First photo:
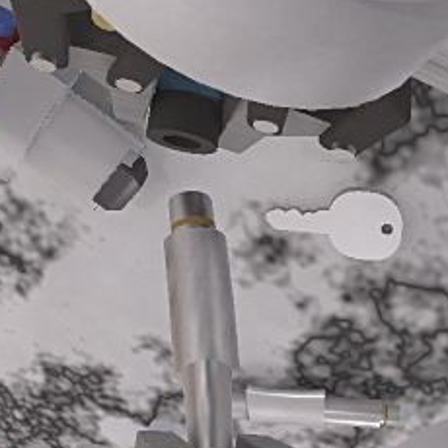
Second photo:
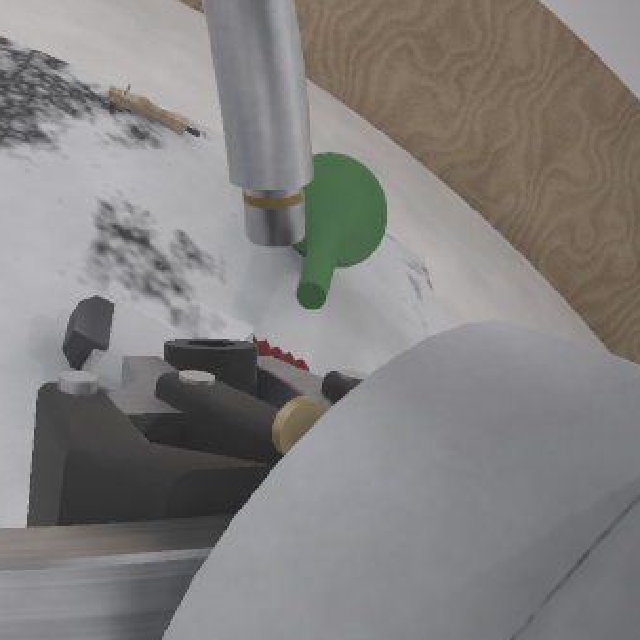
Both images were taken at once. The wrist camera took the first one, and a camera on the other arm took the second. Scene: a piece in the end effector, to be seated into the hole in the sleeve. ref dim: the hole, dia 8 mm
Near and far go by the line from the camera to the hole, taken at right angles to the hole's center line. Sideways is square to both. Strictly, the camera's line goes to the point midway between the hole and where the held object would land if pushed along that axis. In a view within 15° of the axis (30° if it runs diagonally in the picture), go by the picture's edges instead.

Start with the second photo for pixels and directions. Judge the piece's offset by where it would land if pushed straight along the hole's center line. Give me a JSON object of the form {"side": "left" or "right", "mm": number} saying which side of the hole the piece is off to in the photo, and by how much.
{"side": "right", "mm": 9.1}

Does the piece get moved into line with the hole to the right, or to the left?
left

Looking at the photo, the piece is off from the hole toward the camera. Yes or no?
Yes

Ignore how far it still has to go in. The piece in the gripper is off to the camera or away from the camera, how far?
To the camera, 17.0 mm.

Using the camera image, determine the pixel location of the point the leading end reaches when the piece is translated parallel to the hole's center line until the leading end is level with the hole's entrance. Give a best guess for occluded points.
(274, 360)

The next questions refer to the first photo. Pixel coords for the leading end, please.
(189, 201)

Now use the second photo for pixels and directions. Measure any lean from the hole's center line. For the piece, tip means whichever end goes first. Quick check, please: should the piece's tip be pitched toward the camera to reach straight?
Yes

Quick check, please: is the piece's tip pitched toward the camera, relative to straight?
No

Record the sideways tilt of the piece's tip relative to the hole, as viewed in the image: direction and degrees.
Right, 2°

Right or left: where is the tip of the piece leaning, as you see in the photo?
right

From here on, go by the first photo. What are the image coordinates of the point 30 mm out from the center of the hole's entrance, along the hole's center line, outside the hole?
(153, 288)

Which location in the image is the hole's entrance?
(181, 142)

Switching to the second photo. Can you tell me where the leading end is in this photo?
(275, 235)

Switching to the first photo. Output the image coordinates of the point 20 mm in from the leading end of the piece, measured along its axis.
(202, 314)

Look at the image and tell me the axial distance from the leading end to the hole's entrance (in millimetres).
15.2

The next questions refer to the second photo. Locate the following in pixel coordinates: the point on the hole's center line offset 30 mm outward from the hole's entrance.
(205, 143)

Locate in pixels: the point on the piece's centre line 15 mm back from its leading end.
(265, 114)

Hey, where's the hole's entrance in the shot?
(210, 343)

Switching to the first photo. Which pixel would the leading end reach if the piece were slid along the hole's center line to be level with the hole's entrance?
(203, 117)
